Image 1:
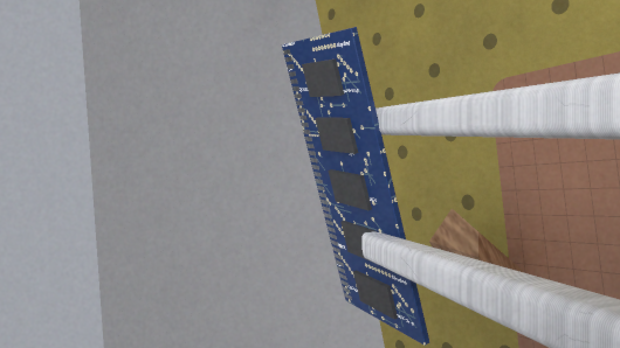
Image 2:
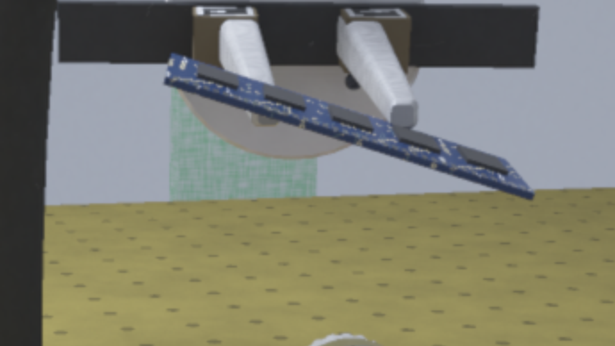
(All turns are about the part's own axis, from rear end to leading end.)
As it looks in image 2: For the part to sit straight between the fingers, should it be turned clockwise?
no
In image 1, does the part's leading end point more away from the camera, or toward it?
away
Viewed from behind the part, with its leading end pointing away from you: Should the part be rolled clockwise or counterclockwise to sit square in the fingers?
clockwise
